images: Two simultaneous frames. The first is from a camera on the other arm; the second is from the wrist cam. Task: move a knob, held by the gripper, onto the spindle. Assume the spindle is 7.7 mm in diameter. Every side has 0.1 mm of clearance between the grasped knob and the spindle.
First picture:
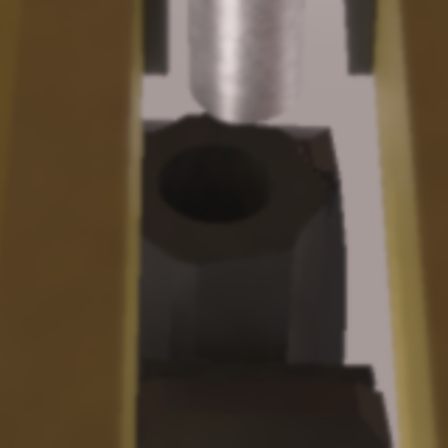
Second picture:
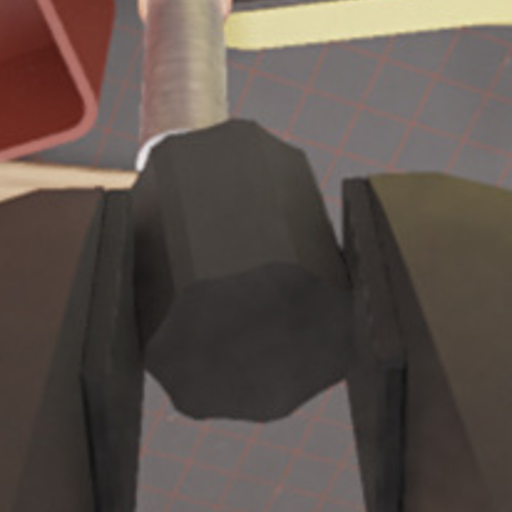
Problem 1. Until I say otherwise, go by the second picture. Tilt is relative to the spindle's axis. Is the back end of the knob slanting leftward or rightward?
It slants rightward.

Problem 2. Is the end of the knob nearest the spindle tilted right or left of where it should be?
left

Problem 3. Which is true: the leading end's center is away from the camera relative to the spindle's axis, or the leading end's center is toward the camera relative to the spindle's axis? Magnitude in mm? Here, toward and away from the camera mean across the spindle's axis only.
2.4 mm toward

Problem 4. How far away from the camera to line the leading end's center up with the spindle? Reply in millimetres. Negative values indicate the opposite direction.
2.4

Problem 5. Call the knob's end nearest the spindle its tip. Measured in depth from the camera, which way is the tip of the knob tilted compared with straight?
Away from the camera

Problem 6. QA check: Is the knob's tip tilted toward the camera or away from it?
The tip is tilted 3° away from the camera.
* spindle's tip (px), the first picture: (245, 80)
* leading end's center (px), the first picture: (215, 183)
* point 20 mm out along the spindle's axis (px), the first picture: (242, 270)
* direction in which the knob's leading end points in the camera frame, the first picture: [0.03, -0.87, -0.50]
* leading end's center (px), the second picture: (219, 196)
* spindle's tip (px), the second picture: (183, 165)
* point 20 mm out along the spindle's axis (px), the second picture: (181, 344)
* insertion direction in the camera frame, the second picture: [-0.04, -0.59, 0.80]
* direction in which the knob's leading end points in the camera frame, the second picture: [-0.17, -0.54, 0.82]
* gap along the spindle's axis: 6.8 mm
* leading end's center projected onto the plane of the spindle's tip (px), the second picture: (217, 142)
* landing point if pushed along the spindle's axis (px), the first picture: (216, 116)

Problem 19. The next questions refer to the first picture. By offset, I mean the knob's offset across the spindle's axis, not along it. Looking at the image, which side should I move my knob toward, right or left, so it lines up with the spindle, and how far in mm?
Right, 1.9 mm

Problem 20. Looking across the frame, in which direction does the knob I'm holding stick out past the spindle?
To the left.

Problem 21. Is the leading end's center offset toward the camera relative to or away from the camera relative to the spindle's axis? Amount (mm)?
3.2 mm toward

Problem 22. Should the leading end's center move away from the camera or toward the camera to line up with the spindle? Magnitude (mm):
3.2 mm away
